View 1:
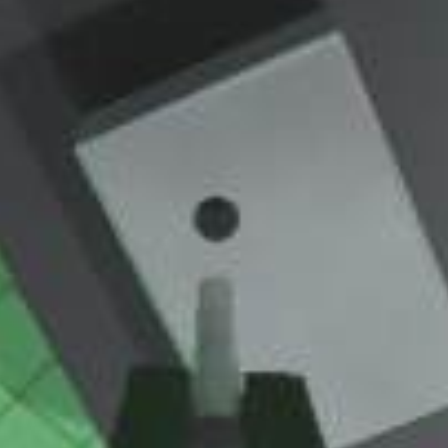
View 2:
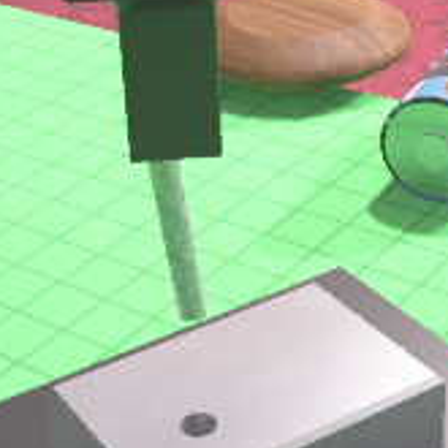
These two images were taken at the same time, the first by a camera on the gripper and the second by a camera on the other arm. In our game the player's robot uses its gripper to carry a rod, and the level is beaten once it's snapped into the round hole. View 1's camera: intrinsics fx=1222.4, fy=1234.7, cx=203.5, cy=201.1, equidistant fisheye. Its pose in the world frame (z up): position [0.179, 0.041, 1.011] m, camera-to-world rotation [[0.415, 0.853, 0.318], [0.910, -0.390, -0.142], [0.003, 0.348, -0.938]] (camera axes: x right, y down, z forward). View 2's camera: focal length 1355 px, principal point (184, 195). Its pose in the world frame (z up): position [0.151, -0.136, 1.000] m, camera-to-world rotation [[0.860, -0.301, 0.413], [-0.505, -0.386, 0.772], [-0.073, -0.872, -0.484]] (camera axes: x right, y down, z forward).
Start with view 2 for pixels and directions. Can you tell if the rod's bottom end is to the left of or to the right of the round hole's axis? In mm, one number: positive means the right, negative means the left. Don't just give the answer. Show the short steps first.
Tip at (193, 313), round hole at (198, 424)
Gap along the axis ≈ 21.9 mm
Pushed straight in, it lands at (202, 425)
Its miss has a component of 4.1 px to the right
Scale that way ≈ 6.13 px/mm
Offset = 4.1 / 6.13 = 0.7 mm
So: 0.7
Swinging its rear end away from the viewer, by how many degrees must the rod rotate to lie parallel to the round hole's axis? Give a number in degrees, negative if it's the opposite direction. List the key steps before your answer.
If it were straight, the rod would be seen about 56° from end-on
It's seen about 55° from end-on
Its rear end leans 56 - 55 = 1° toward the viewer, so its tip points away from the viewer
So: 1
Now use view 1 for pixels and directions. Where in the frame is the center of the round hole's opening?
(216, 219)
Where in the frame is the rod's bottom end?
(216, 293)
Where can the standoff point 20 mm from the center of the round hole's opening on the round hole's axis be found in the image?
(218, 281)
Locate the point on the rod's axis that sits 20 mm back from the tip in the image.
(215, 358)
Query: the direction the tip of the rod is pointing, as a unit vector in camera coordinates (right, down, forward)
[0.01, -0.26, 0.97]
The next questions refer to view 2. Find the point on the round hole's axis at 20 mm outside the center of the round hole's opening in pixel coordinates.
(190, 323)
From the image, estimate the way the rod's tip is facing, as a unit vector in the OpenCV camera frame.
[0.17, 0.85, 0.50]
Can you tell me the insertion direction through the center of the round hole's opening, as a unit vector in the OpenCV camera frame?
[0.07, 0.87, 0.48]
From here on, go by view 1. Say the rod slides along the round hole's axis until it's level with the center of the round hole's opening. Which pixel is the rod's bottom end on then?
(214, 223)
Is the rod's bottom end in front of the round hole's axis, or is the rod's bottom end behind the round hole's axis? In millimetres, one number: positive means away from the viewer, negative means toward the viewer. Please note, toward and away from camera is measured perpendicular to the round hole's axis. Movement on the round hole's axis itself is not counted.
0.6
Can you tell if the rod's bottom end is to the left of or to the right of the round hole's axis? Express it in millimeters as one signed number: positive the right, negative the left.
-0.3
